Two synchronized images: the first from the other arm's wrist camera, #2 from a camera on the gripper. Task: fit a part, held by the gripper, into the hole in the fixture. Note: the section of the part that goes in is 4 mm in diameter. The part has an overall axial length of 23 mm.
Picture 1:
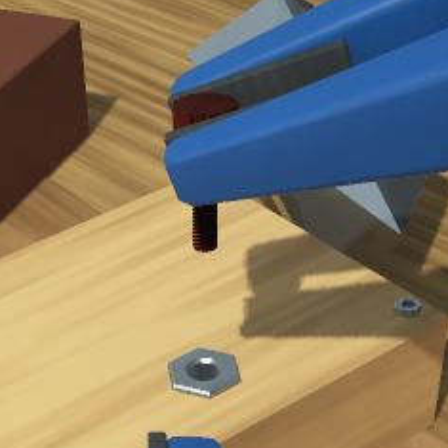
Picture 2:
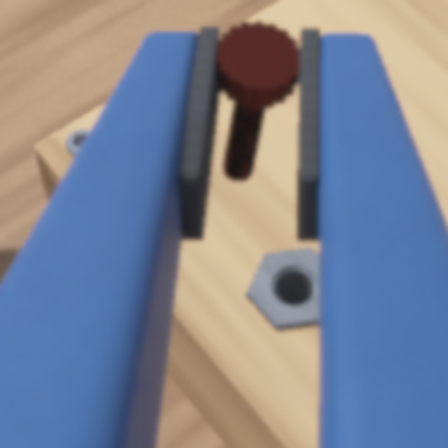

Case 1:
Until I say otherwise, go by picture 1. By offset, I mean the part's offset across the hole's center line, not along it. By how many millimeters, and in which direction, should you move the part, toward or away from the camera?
7.6 mm away from the camera
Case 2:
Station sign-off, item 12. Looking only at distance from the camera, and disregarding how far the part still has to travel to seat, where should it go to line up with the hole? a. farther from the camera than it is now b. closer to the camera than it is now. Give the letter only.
a
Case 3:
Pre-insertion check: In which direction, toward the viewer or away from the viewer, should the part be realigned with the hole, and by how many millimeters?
Away from the viewer, 7.6 mm
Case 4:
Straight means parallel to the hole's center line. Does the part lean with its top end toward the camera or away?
away
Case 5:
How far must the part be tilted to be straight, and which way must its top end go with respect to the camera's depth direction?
7 degrees, top end toward the camera
